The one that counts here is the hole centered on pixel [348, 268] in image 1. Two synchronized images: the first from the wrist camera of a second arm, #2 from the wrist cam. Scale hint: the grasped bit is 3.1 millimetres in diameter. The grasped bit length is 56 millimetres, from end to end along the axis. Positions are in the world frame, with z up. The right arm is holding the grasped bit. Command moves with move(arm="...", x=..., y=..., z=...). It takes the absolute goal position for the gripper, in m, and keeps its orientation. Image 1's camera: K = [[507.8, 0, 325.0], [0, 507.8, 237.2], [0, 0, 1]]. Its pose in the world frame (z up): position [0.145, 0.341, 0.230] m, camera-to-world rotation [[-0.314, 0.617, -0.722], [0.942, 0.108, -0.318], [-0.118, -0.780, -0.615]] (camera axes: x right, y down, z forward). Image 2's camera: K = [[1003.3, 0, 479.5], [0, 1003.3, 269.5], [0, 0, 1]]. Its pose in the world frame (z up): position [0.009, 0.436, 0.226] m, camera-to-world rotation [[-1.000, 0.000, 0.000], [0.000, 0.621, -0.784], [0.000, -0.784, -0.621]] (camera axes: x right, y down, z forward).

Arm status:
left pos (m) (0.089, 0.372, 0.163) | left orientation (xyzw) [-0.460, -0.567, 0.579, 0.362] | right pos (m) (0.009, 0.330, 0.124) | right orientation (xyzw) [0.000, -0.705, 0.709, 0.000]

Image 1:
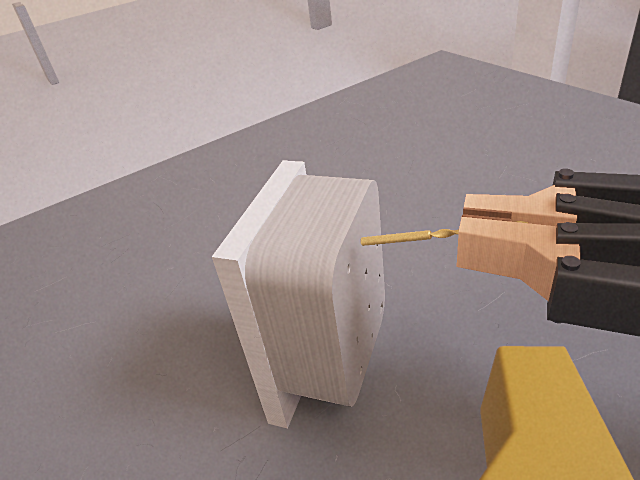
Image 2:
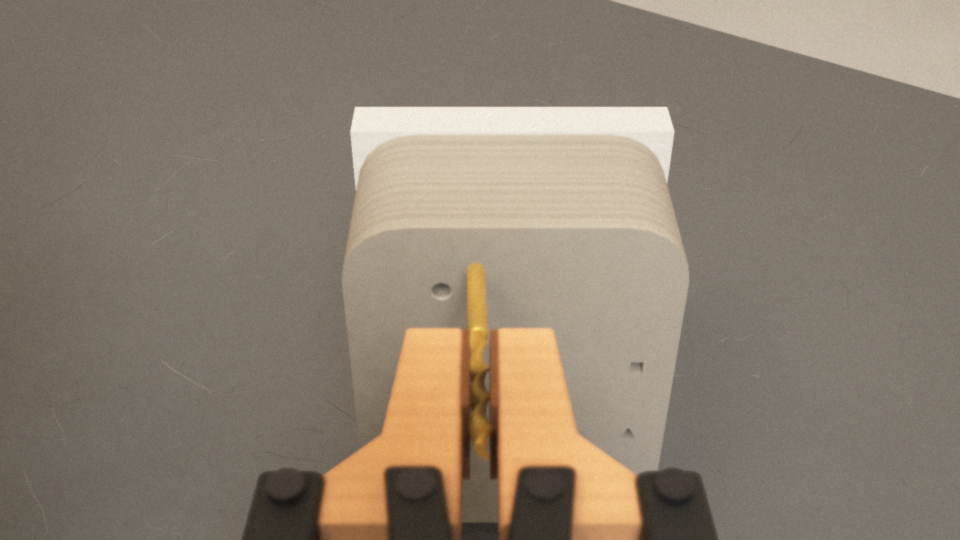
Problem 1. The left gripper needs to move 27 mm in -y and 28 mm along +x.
move(arm="left", x=0.117, y=0.345, z=0.163)

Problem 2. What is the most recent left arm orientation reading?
[-0.460, -0.567, 0.579, 0.362]
